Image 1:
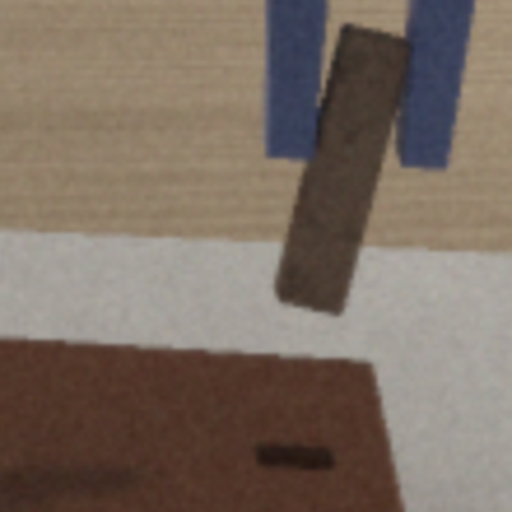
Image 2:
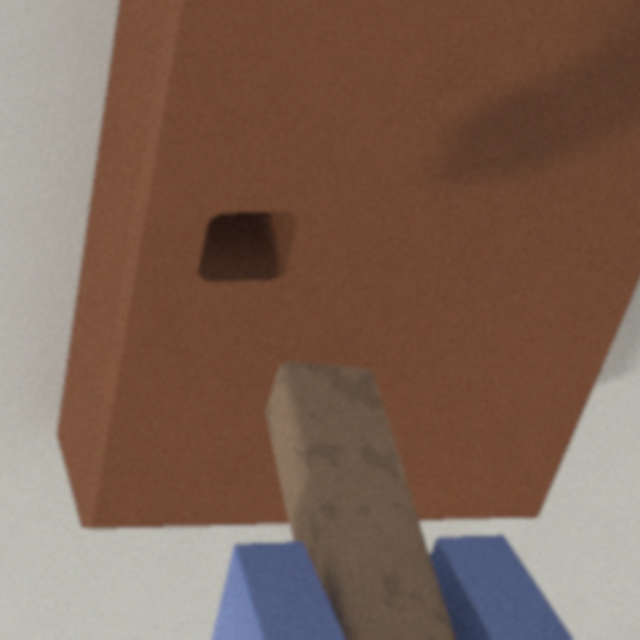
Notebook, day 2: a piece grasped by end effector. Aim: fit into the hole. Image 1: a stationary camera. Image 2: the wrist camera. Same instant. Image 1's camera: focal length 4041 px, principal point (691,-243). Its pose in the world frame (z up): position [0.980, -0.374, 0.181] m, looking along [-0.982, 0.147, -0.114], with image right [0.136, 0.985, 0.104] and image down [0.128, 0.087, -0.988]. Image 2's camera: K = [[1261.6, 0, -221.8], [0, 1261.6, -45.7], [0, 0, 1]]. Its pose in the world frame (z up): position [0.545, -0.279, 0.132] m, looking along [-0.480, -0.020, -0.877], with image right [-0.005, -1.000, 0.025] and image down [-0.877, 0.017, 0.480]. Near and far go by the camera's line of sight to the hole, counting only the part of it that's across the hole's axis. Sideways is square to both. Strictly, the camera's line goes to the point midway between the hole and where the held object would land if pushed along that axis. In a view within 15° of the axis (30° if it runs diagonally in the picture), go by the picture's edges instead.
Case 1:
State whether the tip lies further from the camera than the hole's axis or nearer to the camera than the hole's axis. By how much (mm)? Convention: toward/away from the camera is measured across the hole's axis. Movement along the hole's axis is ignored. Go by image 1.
Further, 1 mm
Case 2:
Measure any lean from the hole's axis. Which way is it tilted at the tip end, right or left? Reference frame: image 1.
left
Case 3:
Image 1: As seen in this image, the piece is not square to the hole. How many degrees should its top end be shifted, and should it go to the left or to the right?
9 degrees, to the left
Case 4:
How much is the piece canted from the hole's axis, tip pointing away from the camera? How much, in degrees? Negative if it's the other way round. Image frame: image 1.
-5
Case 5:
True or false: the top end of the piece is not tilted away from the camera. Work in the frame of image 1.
False
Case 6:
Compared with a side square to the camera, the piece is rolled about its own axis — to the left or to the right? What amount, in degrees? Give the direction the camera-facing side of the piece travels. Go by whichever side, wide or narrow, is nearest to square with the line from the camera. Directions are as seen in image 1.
Can't tell exactly from this view: somewhere between 19° left and 13° right. I'd look again from closer, or from another side.
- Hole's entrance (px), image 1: (294,456)
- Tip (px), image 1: (307,304)
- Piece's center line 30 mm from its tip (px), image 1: (362,91)
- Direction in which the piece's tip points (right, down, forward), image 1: [-0.25, 0.97, 0.01]
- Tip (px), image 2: (317,390)
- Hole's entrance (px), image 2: (247,247)
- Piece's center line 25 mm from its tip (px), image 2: (378,623)
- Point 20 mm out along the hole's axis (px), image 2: (313,375)
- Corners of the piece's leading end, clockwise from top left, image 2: (284,360), (369,368), (350,420), (268,412)
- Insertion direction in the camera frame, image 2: [-0.03, -0.48, 0.88]
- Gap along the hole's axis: 21 mm
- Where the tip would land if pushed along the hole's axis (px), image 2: (247,253)
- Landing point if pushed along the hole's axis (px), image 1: (292,454)
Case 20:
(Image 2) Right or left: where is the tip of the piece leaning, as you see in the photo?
right
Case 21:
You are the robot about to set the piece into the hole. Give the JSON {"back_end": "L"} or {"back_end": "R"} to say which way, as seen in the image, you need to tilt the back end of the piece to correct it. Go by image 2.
{"back_end": "R"}
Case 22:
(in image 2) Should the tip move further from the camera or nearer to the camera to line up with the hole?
Nearer
